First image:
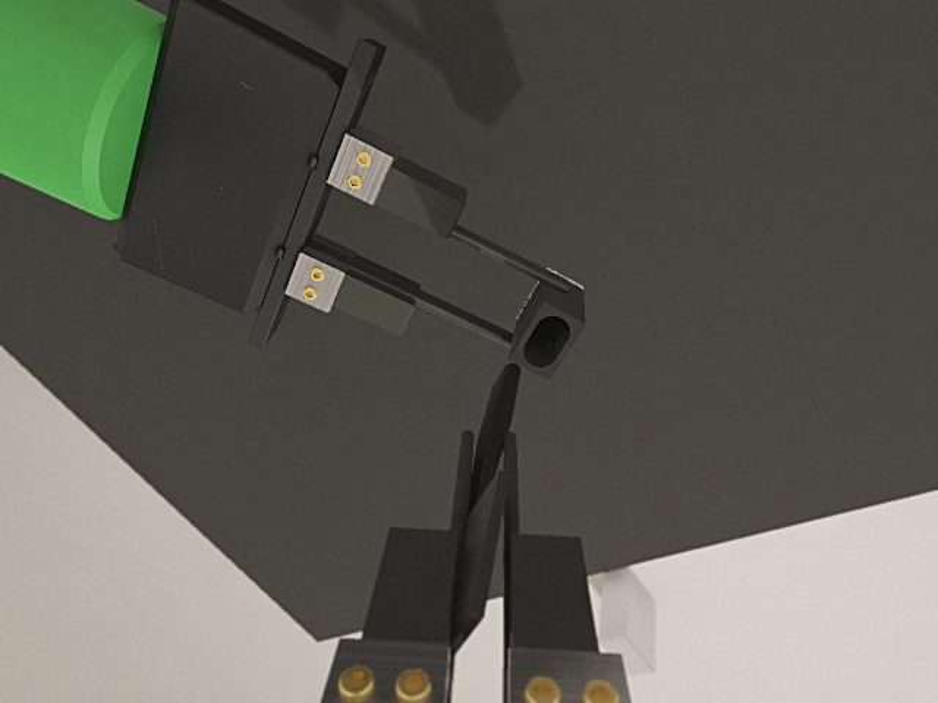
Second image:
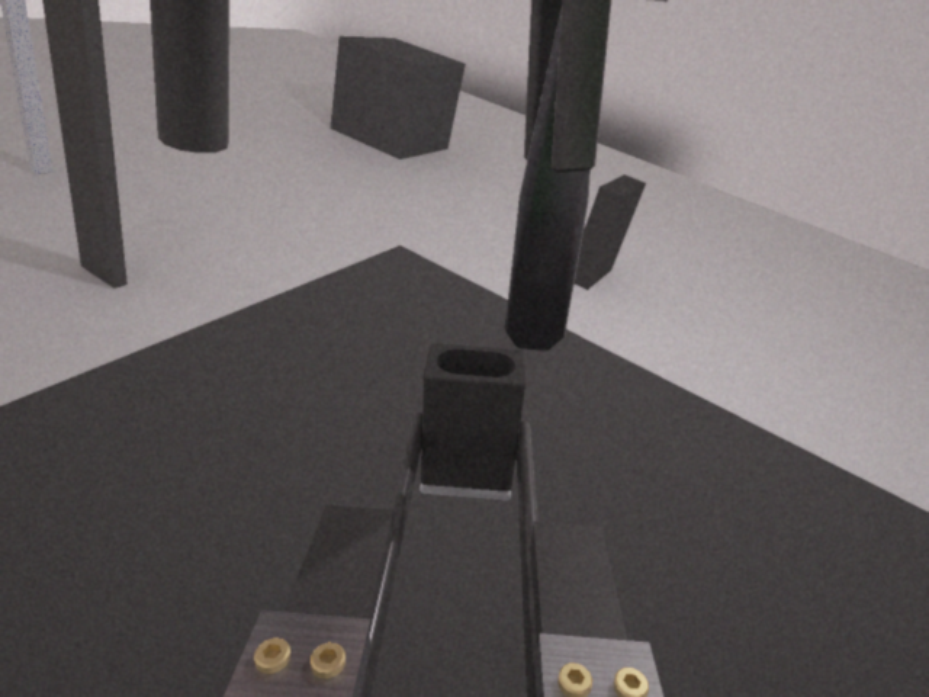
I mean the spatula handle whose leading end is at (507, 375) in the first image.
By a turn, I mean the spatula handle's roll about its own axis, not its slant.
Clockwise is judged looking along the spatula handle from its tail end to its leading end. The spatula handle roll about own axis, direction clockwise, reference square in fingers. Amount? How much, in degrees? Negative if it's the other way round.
25
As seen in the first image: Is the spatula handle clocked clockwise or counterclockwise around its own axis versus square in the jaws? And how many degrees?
Clockwise, 25 degrees
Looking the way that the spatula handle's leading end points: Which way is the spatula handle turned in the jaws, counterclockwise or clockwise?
Clockwise
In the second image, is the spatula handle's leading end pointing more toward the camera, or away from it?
Away
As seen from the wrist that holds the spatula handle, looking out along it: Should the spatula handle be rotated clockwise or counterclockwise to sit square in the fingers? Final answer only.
Counterclockwise
